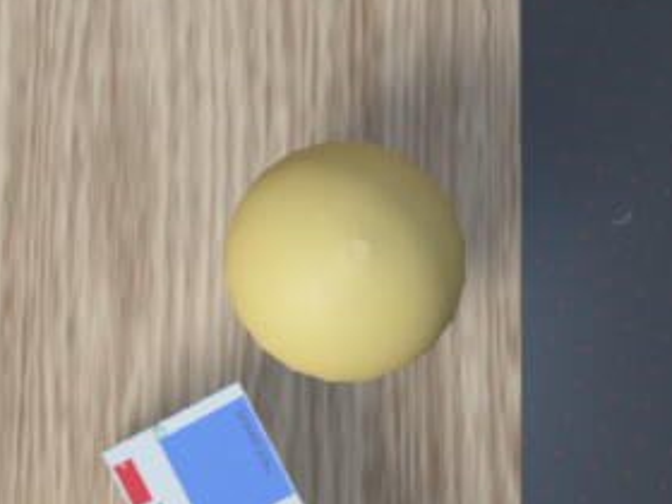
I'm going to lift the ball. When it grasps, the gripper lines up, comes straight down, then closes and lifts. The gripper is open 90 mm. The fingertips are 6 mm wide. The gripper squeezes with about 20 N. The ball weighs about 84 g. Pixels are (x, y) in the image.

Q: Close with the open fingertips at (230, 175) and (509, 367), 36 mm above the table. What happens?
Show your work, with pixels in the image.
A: Way in: clear.
The fingers overlap it by 29 mm from their tips.
Width at the pads: 63 mm
Once gripped, the pads press on it about 10° from head-on.
Weight: about 84 g
Center of mass: (345, 260), 1 mm horizontally from the middle of where it's gripped
The pads can hold that.
Answer: It's held firmly, and lifts cleanly.
